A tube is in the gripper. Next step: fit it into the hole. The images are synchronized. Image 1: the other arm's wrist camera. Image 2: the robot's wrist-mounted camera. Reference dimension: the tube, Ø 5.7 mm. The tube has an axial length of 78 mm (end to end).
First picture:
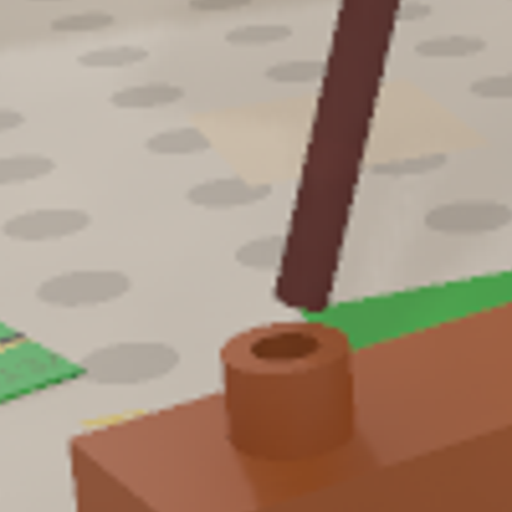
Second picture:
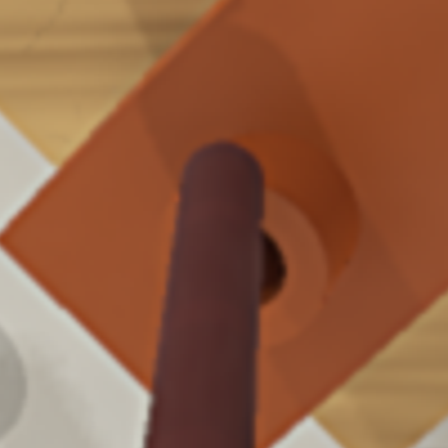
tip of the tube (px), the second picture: (222, 181)
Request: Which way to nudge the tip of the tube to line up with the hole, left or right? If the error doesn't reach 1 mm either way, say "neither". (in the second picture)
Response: neither
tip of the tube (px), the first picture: (300, 300)
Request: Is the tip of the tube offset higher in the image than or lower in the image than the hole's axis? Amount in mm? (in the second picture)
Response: 7.1 mm higher
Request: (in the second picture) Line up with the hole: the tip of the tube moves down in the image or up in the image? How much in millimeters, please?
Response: 7.1 mm down
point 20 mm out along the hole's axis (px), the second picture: (148, 394)
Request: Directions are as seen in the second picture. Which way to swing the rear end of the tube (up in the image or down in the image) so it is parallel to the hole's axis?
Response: down
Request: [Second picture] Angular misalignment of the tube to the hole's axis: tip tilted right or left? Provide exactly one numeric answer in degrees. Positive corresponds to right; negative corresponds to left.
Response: -15
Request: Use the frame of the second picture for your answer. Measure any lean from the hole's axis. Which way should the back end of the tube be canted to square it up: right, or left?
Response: It should be canted left.
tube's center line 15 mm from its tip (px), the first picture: (333, 162)
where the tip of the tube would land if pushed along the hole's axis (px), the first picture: (302, 318)
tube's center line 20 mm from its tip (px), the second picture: (214, 272)
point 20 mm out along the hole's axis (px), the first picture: (267, 156)
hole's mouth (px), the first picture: (284, 347)
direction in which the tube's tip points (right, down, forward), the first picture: [-0.22, 0.95, 0.23]
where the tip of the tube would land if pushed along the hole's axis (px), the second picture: (231, 170)
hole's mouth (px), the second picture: (238, 265)
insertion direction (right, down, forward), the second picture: [0.31, -0.29, 0.91]
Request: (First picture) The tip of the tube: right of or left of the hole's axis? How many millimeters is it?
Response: 2.0 mm right
